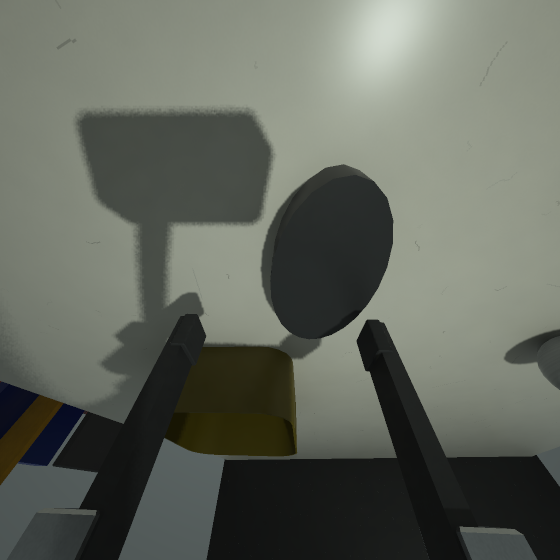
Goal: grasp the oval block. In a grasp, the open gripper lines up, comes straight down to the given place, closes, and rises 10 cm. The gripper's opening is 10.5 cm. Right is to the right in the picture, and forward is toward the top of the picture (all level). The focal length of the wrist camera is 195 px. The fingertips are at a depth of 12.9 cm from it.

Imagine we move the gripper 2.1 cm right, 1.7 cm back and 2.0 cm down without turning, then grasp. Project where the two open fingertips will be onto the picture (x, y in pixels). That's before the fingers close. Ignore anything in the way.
(242, 318) and (374, 322)

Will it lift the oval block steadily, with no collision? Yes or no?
Yes

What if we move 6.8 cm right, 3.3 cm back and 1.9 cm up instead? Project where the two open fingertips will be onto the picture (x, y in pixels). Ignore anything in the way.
(302, 380) and (455, 385)

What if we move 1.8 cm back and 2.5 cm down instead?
(218, 313) and (346, 317)

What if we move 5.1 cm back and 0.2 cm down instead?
(219, 360) and (343, 364)

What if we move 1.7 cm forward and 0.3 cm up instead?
(194, 312) and (369, 317)
